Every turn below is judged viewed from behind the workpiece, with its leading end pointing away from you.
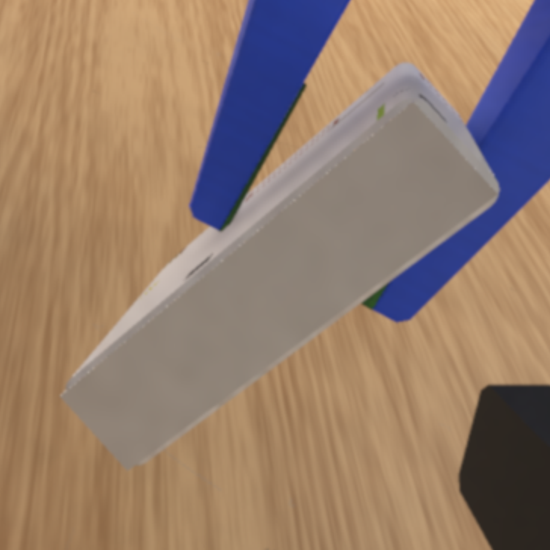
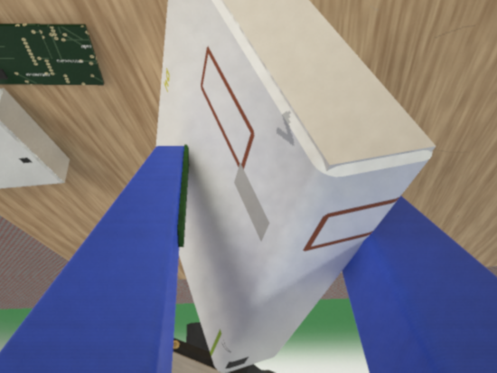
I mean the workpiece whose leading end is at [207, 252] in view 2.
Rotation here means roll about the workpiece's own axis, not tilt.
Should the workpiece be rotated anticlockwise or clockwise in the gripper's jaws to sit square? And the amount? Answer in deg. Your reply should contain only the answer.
19° clockwise

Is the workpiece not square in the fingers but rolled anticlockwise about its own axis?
yes

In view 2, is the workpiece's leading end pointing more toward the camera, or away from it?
away

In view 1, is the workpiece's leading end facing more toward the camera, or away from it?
toward
